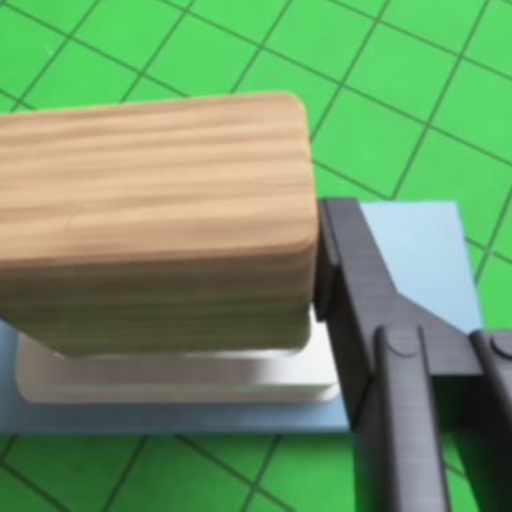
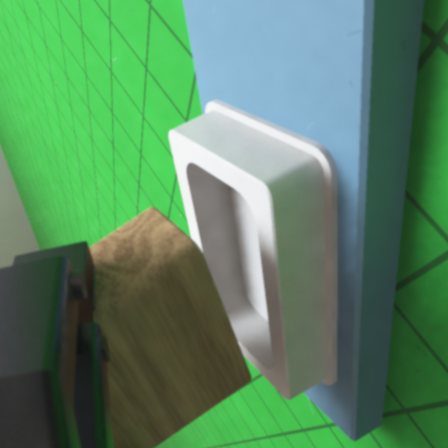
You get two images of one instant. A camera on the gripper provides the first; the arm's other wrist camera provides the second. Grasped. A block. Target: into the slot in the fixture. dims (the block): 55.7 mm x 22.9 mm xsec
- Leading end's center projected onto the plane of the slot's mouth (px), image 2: (239, 279)
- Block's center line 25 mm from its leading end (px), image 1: (158, 269)
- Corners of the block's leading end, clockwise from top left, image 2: (152, 204), (199, 245), (253, 380), (210, 334)
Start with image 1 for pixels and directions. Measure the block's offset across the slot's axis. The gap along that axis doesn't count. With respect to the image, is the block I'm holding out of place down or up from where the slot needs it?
down
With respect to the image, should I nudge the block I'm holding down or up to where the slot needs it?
up
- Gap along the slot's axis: 10.3 mm
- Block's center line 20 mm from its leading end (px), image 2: (142, 341)
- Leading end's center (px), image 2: (206, 298)
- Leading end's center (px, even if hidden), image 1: (176, 299)
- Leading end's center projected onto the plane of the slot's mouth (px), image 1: (176, 309)
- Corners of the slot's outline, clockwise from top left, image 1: (49, 235), (301, 231), (315, 357), (41, 359)
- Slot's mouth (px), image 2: (231, 272)
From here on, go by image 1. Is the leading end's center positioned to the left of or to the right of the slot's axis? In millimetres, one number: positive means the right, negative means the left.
0.1
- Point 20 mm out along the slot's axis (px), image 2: (166, 307)
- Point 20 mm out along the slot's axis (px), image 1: (175, 270)
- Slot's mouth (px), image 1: (176, 293)
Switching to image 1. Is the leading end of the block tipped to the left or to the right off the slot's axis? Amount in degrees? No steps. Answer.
8° right
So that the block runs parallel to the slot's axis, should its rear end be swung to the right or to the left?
Right
